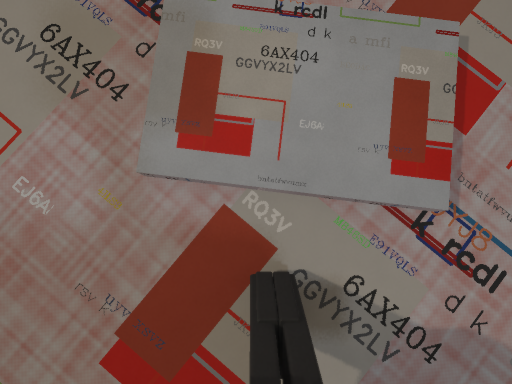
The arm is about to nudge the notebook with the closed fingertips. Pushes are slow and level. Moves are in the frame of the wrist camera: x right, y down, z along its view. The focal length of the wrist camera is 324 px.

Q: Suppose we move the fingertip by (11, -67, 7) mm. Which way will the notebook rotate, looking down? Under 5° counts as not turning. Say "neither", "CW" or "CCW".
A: neither
